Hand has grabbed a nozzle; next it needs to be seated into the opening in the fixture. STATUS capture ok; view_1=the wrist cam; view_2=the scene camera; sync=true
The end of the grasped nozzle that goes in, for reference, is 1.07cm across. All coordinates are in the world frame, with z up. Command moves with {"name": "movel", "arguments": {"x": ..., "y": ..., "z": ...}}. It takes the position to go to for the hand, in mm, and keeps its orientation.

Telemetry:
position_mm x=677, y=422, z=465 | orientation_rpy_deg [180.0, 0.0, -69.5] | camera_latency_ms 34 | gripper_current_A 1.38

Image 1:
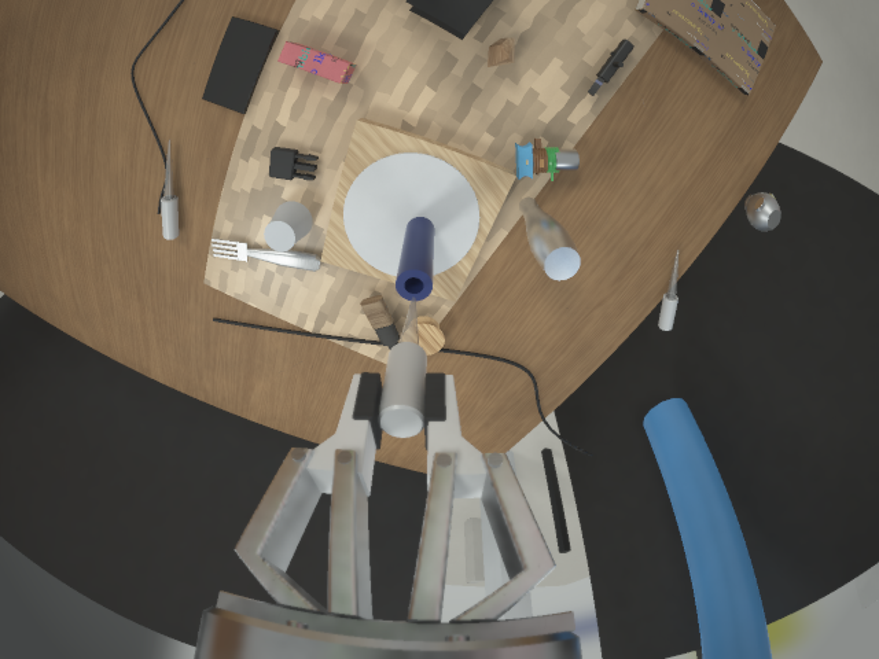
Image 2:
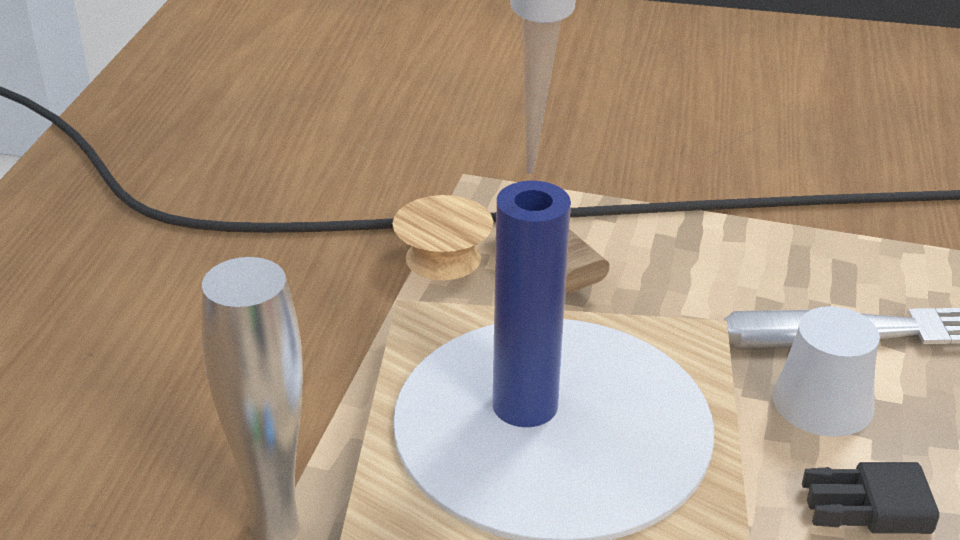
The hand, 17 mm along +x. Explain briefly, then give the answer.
Now at x=677, y=422, z=465
Move by x=17, y=0, z=0
x: 677 + 17 = 694
y: 422 + 0 = 422
z: 465 + 0 = 465
Answer: {"name": "movel", "arguments": {"x": 694, "y": 422, "z": 465}}
